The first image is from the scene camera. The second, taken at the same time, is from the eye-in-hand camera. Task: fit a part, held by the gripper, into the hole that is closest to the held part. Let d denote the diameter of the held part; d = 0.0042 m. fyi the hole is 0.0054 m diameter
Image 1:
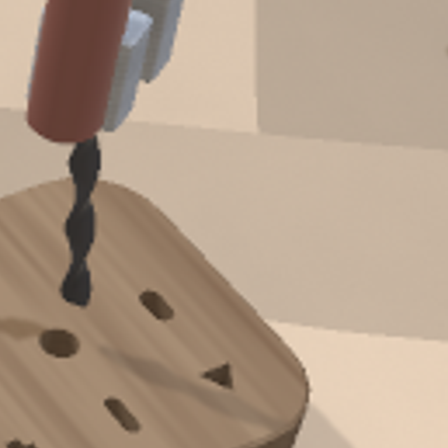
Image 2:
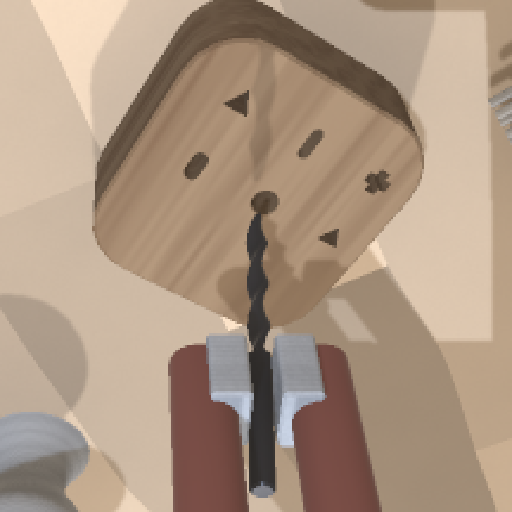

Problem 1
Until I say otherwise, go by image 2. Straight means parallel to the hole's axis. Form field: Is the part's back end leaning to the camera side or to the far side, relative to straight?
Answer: The back end leans 8.0° to the far side.
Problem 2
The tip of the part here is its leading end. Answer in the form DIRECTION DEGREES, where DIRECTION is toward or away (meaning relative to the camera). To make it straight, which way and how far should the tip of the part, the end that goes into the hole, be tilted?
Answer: away 8.0
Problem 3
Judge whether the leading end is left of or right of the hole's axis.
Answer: left
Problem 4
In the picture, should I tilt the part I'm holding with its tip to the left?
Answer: Yes
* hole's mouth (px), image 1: (60, 342)
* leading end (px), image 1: (74, 300)
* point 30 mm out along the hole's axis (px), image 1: (99, 184)
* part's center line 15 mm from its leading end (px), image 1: (80, 212)
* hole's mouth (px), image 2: (265, 203)
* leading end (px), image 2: (256, 221)
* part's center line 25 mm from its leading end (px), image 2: (258, 316)
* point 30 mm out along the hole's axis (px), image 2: (280, 294)
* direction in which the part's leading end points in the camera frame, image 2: [0.06, -0.79, 0.62]
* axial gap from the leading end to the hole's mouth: 6.4 mm
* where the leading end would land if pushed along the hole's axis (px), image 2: (253, 203)
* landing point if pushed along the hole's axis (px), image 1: (66, 332)
